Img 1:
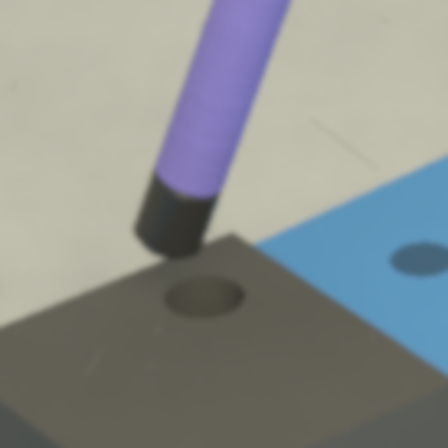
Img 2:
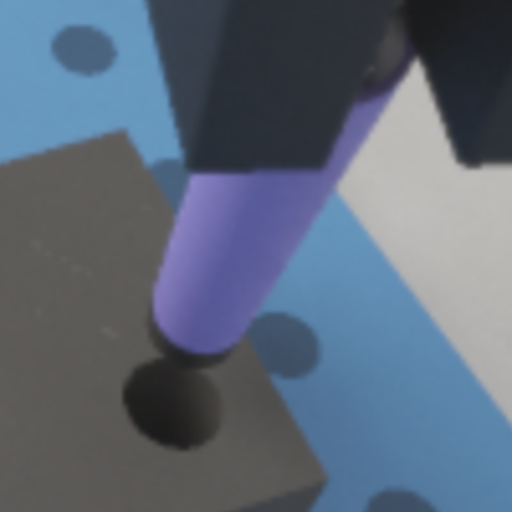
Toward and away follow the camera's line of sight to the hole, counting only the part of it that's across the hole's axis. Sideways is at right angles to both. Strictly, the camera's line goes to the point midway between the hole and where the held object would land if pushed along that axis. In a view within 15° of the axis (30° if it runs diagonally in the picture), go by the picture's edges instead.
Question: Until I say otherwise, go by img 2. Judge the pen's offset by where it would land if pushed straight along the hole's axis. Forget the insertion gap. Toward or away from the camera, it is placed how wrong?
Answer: Too far away from the camera
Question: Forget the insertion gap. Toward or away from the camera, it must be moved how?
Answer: Toward the camera
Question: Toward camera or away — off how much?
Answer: 4.8 mm away from the camera.
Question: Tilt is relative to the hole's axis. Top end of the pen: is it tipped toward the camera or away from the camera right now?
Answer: toward
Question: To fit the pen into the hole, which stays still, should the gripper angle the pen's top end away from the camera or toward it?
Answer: Angle the top end 20.2 degrees away from the camera.
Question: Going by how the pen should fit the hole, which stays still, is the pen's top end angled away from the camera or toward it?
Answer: The top end is angled 20.2 degrees toward the camera.
